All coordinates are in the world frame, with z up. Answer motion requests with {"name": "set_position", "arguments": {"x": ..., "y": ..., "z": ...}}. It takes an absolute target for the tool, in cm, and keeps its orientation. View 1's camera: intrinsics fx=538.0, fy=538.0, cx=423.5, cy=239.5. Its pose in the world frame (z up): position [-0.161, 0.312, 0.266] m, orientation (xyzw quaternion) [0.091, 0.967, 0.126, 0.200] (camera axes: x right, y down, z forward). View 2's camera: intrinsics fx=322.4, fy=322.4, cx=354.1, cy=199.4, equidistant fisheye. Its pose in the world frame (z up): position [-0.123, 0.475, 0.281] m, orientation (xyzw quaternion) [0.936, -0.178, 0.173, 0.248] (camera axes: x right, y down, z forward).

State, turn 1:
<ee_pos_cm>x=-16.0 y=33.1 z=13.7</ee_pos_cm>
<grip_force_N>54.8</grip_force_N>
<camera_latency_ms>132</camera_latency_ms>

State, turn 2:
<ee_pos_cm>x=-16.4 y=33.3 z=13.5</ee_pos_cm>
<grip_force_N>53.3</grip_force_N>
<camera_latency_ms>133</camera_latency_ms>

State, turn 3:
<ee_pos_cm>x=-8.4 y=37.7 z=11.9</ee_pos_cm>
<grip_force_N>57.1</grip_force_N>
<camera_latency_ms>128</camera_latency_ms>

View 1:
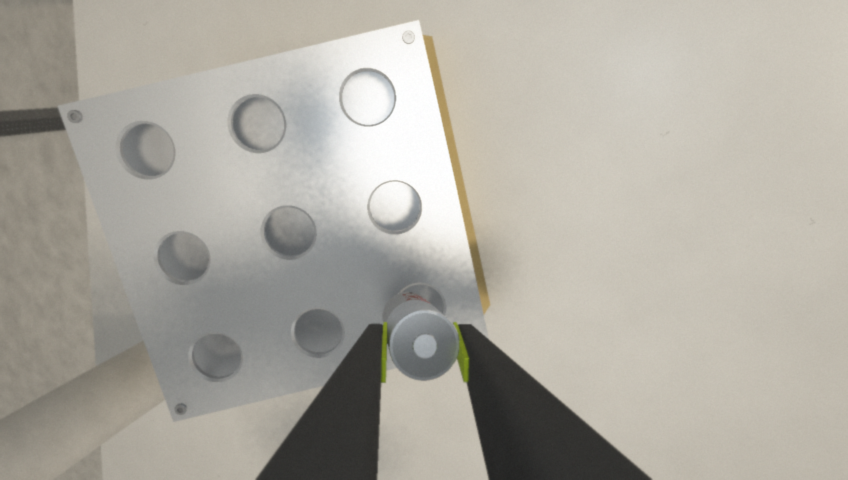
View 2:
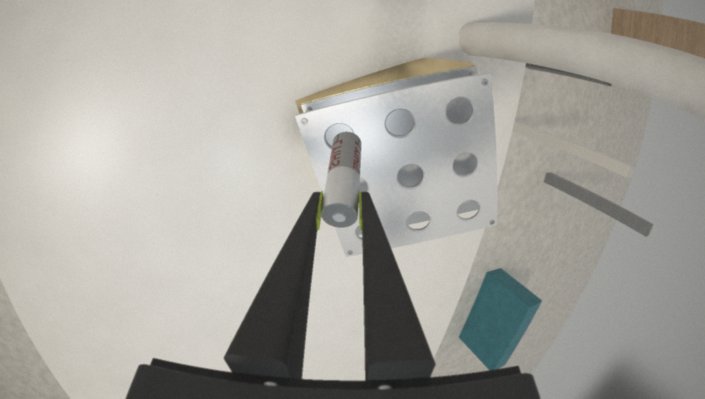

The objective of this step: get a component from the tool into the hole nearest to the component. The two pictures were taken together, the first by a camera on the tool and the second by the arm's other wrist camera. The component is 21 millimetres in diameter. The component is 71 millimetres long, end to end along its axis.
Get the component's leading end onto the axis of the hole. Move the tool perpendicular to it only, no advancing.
{"name": "set_position", "arguments": {"x": -8.9, "y": 37.9, "z": 11.7}}
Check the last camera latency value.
128 ms
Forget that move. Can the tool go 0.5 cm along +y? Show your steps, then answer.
Now at x=-8.4 y=37.7 z=11.9
Move by x=0.0 y=0.5 z=0.0
x: -8.4 + 0.0 = -8.4
y: 37.7 + 0.5 = 38.2
z: 11.9 + 0.0 = 11.9
Final answer: {"name": "set_position", "arguments": {"x": -8.4, "y": 38.2, "z": 11.9}}
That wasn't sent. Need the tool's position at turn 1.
x=-16.0 y=33.1 z=13.7
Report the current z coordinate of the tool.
11.9
